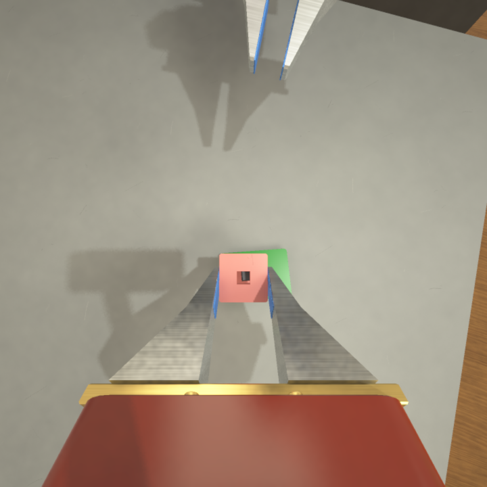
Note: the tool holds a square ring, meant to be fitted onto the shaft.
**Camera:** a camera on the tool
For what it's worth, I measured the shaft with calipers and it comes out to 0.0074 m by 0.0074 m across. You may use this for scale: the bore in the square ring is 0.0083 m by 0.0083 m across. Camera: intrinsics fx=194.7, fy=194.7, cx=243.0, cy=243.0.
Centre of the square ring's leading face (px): (243, 276)
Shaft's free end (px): (246, 275)
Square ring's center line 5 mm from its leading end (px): (243, 277)
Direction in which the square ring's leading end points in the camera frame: [0.00, 0.04, 1.00]
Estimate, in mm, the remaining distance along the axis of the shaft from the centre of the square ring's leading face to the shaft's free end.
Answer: Can't tell exactly when looking along the axis: about 0 to 11 mm. A side view would settle it.
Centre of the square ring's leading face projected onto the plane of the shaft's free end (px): (243, 276)
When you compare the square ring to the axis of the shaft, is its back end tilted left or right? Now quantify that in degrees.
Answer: Unclear from this view: probably between 18.0 degrees left and 11.0 degrees right. A closer look or another angle would help.
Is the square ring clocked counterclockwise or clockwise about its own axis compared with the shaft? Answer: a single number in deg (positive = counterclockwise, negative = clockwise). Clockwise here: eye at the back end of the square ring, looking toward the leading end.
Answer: -4.5
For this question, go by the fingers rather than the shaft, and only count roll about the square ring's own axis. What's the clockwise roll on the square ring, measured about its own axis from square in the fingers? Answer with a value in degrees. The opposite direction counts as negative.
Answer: 0.0
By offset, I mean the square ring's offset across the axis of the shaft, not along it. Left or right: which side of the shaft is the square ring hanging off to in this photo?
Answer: left
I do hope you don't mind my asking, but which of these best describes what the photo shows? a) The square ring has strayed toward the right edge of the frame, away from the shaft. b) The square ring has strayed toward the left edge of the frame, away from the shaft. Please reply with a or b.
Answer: b
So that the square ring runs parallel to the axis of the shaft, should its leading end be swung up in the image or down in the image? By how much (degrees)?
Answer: Hard to tell from this view: probably between 15.0 degrees up and 14.0 degrees down. I'd look again from closer, or from another side.
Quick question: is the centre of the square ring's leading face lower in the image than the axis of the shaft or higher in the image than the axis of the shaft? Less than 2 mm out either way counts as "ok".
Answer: ok
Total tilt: 7.3 degrees
